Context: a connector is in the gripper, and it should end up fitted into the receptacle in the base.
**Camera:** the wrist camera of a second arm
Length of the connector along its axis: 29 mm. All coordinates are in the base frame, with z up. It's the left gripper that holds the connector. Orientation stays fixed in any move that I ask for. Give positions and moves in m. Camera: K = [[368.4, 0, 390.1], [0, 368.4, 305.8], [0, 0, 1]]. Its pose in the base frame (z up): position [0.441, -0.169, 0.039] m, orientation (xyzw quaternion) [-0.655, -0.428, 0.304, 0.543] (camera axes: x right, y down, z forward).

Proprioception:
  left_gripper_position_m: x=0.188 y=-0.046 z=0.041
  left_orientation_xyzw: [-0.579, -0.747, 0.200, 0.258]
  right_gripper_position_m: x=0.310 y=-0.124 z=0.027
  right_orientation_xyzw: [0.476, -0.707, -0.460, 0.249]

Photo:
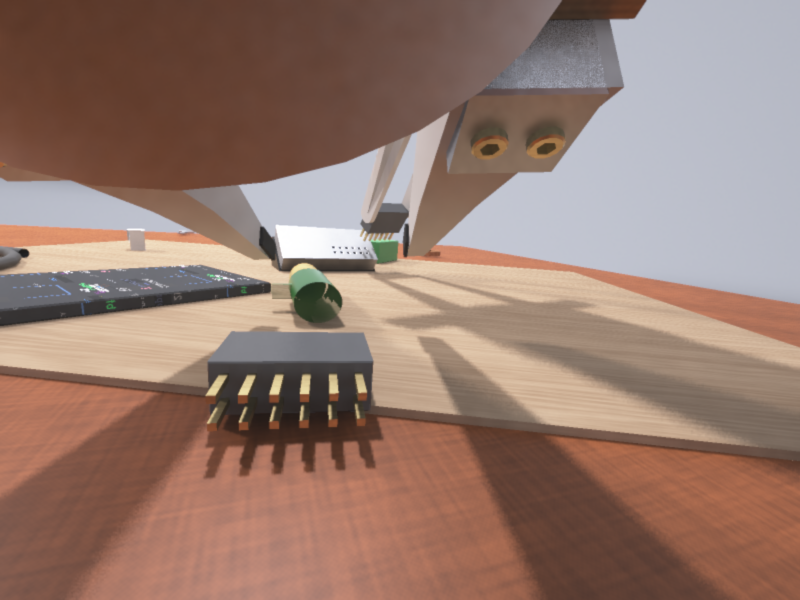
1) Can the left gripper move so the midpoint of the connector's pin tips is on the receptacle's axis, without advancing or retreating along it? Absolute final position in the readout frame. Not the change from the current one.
x=0.195 y=-0.067 z=0.035

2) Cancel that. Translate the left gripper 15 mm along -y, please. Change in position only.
x=0.000 y=-0.015 z=0.000
